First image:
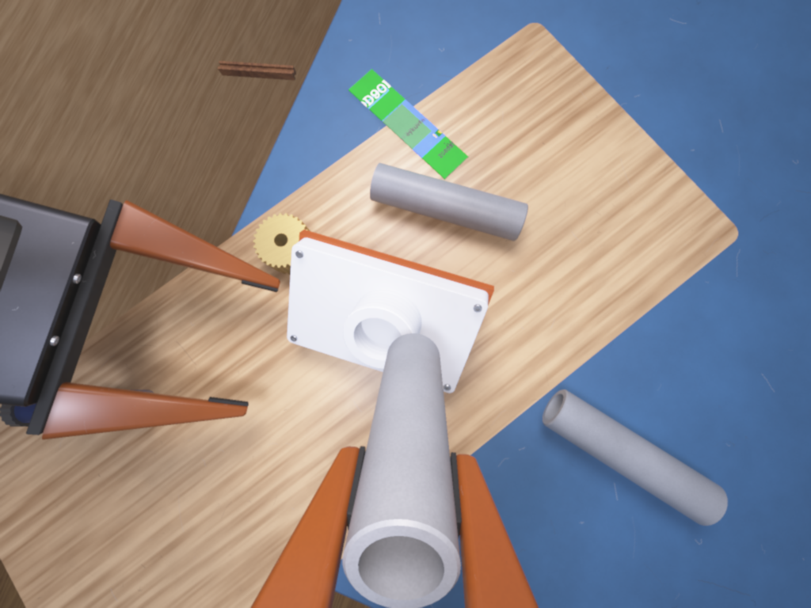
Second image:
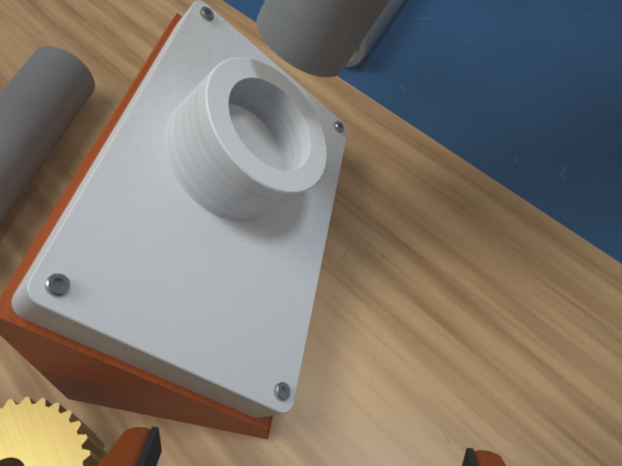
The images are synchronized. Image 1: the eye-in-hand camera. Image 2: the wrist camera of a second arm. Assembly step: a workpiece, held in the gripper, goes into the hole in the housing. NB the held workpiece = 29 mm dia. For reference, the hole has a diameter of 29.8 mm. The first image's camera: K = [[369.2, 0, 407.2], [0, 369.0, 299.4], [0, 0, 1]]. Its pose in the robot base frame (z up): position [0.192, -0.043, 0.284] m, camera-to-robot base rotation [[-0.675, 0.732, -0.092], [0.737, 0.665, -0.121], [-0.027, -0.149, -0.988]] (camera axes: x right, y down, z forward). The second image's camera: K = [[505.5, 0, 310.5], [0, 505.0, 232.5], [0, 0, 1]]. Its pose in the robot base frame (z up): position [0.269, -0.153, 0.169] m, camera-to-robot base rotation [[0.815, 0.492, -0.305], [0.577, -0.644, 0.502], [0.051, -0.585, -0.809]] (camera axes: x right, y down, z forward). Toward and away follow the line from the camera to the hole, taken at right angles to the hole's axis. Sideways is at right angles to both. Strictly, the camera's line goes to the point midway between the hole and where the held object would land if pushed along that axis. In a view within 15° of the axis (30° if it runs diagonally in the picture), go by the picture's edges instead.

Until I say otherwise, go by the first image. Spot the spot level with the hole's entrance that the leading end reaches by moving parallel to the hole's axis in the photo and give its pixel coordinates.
(417, 345)

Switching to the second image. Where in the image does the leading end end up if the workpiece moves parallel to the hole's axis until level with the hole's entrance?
(276, 65)

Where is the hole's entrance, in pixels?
(272, 123)

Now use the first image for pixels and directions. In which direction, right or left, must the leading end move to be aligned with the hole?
Left

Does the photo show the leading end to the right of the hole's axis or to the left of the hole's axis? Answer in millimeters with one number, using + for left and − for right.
-22

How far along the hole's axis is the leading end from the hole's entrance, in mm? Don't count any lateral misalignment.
12 mm

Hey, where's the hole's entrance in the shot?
(378, 339)

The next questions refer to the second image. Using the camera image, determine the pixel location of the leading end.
(301, 42)

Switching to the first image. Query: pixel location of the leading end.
(413, 358)

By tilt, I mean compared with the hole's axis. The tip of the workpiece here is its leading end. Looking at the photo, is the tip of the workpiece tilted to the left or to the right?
To the left.

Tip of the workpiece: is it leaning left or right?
Left.

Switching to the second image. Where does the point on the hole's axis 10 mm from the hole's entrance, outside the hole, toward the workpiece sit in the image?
(294, 105)

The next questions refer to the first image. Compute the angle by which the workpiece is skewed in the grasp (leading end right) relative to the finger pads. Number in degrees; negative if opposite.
0

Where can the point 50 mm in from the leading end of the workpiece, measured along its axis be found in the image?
(410, 411)

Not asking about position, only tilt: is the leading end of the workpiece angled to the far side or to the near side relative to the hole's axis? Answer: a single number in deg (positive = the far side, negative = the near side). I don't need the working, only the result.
15

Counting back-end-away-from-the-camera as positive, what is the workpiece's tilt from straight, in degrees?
-15 degrees

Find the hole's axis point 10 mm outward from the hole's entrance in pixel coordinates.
(373, 349)

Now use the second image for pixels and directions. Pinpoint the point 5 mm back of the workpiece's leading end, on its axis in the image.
(310, 27)

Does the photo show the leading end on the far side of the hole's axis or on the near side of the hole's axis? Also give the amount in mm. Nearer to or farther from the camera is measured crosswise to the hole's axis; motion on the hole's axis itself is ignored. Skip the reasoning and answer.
Far side, 20 mm

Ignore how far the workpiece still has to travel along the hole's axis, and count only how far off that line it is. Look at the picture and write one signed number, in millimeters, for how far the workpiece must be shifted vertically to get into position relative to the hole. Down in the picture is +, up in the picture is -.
+12 mm
